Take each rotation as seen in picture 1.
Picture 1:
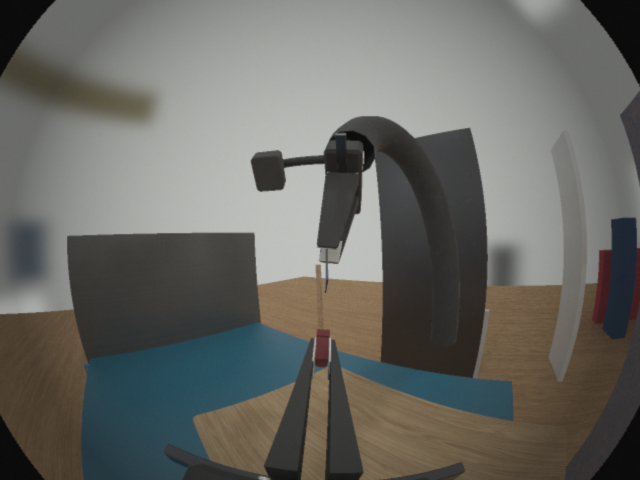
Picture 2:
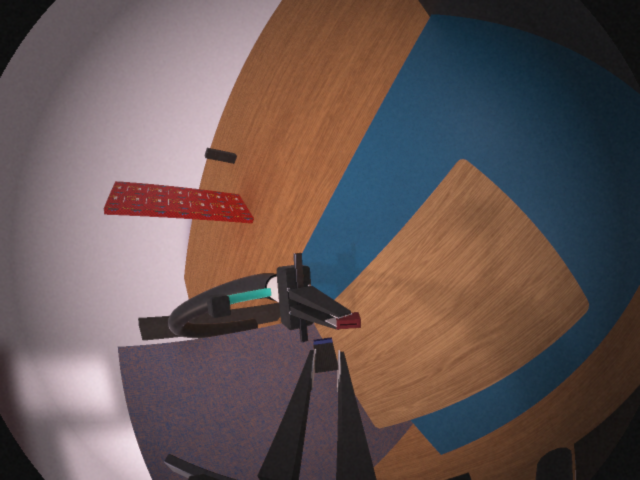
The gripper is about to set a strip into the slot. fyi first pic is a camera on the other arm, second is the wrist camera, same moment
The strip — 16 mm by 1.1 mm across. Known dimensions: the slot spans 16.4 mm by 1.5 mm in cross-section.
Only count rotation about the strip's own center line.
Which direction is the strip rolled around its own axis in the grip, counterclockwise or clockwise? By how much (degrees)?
Clockwise, 9.5 degrees
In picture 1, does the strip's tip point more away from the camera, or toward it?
Toward
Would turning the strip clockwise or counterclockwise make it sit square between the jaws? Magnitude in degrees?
Counterclockwise, 9.5 degrees
